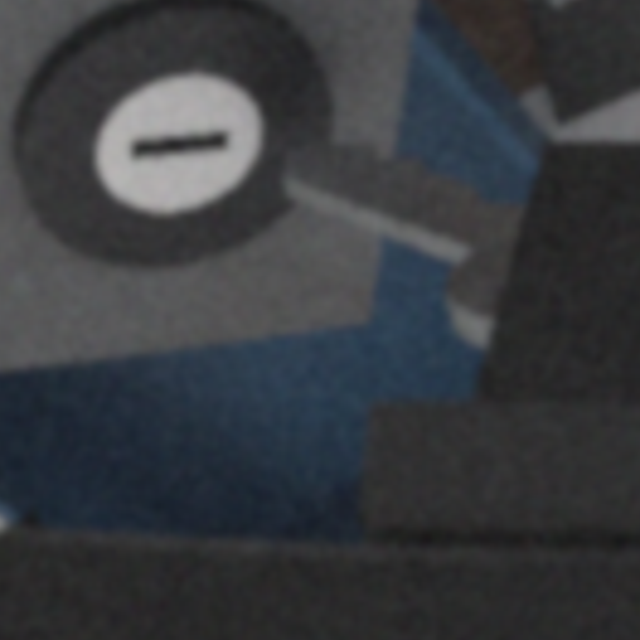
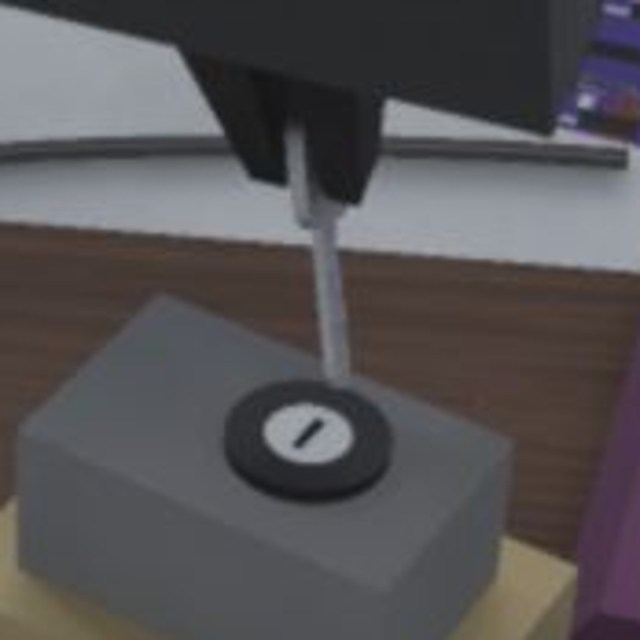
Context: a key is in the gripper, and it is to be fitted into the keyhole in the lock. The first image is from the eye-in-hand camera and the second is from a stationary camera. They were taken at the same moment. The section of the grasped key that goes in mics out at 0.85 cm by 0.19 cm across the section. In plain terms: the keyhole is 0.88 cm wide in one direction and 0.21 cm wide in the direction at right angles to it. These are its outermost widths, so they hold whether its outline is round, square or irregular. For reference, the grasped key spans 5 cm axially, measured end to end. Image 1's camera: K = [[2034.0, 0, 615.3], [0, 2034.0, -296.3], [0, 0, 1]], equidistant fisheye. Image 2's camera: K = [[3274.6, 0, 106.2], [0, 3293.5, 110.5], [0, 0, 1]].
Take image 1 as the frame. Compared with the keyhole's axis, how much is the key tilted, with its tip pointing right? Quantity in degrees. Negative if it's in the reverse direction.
-25

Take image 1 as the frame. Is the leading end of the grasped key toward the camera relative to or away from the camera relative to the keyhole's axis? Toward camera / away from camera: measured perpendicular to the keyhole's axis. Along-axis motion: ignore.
away

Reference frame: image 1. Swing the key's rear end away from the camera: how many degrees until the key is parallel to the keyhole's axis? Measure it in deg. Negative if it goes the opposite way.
12

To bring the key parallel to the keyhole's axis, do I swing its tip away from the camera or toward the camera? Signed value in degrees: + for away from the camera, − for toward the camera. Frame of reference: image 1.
-12

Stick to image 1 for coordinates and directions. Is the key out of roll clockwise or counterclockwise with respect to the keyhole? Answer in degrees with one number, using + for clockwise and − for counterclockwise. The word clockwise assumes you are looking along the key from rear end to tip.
-11

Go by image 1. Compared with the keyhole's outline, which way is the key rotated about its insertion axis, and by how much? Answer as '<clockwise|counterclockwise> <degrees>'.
counterclockwise 11
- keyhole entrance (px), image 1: (179, 144)
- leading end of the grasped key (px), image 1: (302, 157)
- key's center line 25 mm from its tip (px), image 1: (496, 228)
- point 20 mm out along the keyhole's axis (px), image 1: (246, 297)
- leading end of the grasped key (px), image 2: (340, 386)
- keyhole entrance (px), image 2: (308, 433)
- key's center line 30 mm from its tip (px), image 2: (323, 210)
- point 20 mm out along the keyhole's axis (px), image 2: (315, 339)
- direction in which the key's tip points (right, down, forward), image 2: [0.10, 0.99, 0.14]
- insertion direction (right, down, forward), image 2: [-0.03, 0.82, 0.57]
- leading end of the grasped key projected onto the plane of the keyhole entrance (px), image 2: (339, 402)
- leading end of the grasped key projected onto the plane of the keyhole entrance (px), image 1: (290, 134)
